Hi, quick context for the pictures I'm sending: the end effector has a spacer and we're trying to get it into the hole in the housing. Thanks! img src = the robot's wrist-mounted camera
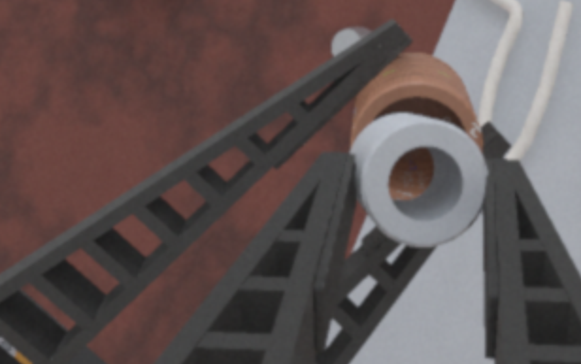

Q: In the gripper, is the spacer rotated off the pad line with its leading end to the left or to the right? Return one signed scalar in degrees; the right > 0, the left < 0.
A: -10

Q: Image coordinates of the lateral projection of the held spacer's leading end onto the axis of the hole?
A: (420, 173)

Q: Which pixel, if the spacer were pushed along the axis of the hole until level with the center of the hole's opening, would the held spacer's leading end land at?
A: (400, 141)

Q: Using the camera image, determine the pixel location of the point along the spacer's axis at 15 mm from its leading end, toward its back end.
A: (418, 178)

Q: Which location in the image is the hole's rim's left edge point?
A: (365, 151)

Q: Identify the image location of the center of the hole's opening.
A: (417, 146)

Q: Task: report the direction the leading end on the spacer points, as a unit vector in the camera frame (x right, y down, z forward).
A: [-0.18, -0.06, 0.98]

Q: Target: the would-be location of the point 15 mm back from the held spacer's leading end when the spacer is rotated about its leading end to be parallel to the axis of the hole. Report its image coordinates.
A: (404, 204)

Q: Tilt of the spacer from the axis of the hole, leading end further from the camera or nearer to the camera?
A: further

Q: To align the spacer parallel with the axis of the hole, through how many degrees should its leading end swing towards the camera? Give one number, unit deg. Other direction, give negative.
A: 12

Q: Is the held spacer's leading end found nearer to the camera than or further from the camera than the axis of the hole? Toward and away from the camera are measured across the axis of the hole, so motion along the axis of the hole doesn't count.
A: nearer

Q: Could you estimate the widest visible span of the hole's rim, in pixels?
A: 103

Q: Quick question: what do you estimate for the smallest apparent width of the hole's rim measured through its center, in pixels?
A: 98

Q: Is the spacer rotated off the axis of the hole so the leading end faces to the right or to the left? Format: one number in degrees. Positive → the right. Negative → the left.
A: -7

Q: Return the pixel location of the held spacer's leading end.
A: (402, 168)

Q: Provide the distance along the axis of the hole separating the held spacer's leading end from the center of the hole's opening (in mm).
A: 13.4

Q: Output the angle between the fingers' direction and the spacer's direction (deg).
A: 24

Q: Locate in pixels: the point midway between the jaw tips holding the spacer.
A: (420, 182)
